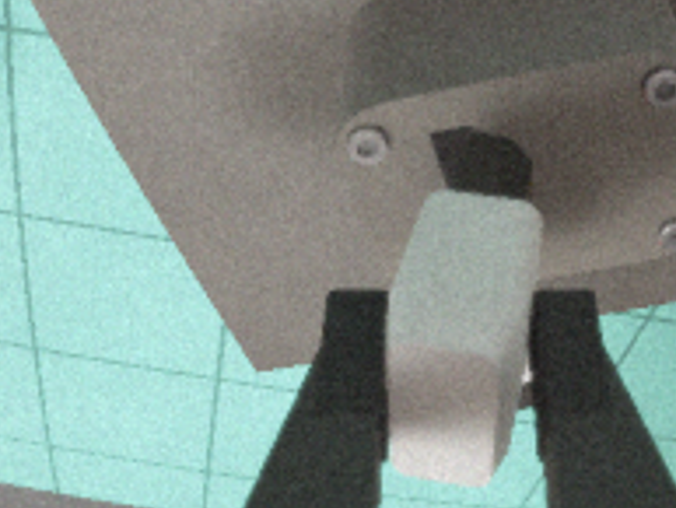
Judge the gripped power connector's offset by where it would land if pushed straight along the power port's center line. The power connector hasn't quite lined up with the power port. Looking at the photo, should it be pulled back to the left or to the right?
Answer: It should be pulled back to the left.
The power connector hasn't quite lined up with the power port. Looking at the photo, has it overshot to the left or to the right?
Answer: It has overshot to the right.
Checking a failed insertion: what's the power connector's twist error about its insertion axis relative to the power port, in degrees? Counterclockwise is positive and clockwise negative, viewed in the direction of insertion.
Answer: -14°
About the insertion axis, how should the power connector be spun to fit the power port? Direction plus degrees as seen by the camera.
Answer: CCW 14°
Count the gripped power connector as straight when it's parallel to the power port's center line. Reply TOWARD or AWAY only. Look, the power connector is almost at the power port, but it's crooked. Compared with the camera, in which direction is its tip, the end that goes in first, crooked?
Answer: AWAY
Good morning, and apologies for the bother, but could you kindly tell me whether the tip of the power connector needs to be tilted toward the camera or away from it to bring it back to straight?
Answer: Toward
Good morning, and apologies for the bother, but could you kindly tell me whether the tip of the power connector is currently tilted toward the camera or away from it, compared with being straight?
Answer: Away
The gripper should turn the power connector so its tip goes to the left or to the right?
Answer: So the tip goes to the left.
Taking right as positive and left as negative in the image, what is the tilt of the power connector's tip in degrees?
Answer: 12°
